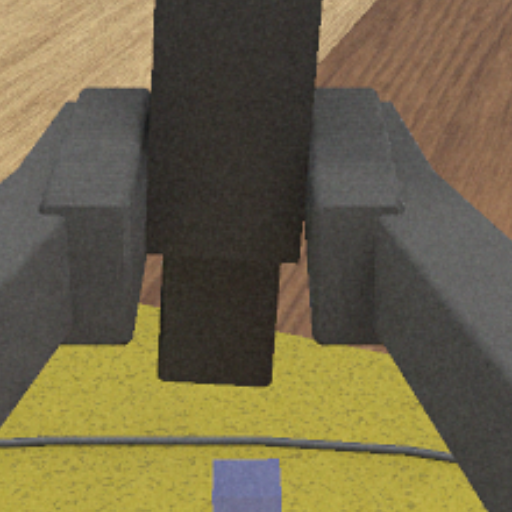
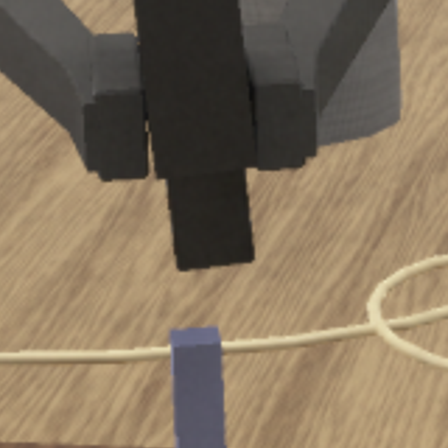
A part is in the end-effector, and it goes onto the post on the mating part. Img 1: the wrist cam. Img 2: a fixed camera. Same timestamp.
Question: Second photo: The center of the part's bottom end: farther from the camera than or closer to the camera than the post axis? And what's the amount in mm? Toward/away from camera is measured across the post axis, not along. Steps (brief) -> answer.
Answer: The second photo: lower end at [214, 254], post at [195, 336]
The first photo: lower end at [215, 358], post at [246, 477]
Let g be the gap along the axis, d the offset away from the second photo's camera, and s the offset to the right in the second photo
s ≈ 3.0 mm
In the second photo it looks 10.7 mm out along the axis: 0.94 g + 0.35 d = 10.7
In the first photo it looks 11.1 mm out along the axis: 0.84 g - 0.54 d + 0.03 s = 11.1
Solving: g = 12.0 mm, d = -1.7 mm
Final answer: closer, 1.7 mm
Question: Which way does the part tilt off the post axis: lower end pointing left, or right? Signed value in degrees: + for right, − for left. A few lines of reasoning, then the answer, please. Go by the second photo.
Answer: Lower end at [214, 254]
30 mm back along its center line: [189, 41]
If it were straight, that would be at [205, 40]
The difference has a component of 15.3 px left
At about 7.55 px/mm, that's 15.3 / 7.55 = 2.0 mm
Its upper end leans asin(2.0 / 30) = 4° that way, so its lower end points right
Final answer: 4
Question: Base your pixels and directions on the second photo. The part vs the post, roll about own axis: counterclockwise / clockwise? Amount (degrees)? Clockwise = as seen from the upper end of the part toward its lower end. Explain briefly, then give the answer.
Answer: Across its lower end, its midline runs from [174, 259] to [253, 249]
Matched to the post, that would run from [175, 260] to [253, 249]
So it's rolled about 1° clockwise
Final answer: clockwise, 1 deg
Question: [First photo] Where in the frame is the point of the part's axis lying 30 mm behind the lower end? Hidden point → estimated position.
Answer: [234, 56]
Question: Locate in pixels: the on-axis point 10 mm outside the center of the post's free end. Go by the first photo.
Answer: [246, 386]
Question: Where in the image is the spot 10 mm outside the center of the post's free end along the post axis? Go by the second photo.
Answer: [192, 266]
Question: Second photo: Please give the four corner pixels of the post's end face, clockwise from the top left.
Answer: [169, 329], [217, 325], [221, 343], [173, 346]
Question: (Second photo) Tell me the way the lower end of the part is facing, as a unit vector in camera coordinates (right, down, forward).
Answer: [0.09, 0.97, 0.22]
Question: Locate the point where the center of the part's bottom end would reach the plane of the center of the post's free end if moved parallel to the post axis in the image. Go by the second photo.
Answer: [217, 339]
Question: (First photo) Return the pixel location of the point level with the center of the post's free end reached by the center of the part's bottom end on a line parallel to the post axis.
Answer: [216, 467]
